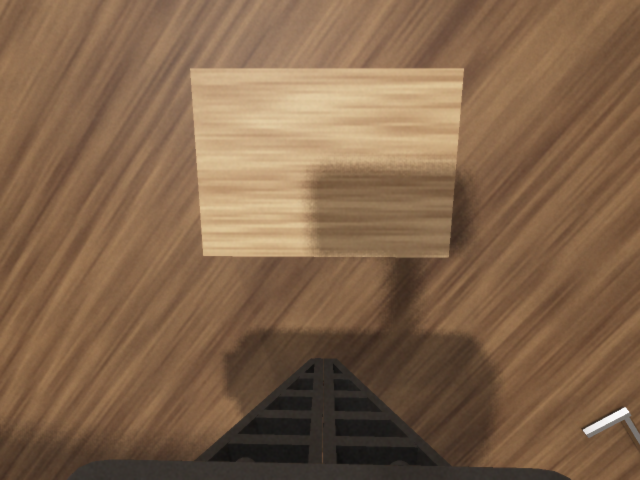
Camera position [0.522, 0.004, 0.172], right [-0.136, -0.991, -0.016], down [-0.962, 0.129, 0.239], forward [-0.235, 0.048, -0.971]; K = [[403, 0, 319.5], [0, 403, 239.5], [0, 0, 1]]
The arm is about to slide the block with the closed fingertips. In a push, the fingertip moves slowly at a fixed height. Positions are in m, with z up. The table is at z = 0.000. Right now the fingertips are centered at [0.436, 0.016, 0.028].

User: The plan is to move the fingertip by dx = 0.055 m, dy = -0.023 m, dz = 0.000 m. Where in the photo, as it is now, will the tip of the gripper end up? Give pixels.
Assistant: [367, 223]

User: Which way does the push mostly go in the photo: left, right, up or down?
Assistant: up

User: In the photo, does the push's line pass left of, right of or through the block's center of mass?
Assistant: Right of it

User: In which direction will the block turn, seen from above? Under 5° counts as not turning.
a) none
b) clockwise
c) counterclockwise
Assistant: c
